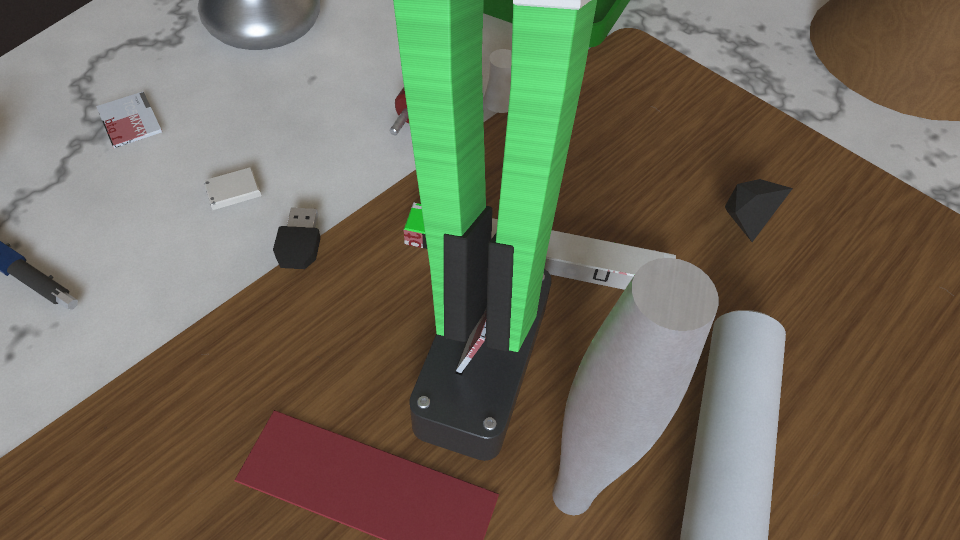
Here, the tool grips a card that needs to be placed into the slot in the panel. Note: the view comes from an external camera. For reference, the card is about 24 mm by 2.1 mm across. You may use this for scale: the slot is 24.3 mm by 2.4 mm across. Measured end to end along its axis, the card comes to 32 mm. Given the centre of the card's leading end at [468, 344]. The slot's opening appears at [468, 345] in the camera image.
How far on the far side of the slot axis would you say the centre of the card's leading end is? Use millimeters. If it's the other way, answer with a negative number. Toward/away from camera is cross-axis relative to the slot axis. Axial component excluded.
0.0
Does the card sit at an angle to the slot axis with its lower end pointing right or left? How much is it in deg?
14 degrees left
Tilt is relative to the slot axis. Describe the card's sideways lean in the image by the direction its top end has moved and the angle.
Right, 14°
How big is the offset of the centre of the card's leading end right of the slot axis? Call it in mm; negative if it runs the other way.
0.0
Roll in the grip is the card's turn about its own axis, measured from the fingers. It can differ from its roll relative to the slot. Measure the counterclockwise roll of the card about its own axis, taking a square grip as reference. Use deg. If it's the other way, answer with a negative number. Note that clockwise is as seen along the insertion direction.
-1
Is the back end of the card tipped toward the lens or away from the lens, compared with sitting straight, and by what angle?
Toward the lens, 5°
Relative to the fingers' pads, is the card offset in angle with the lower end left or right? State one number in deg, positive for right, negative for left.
-24
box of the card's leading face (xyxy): [455, 317, 481, 373]
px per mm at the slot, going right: 2.6
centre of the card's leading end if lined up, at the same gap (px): [468, 344]
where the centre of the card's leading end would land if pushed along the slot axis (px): [468, 345]
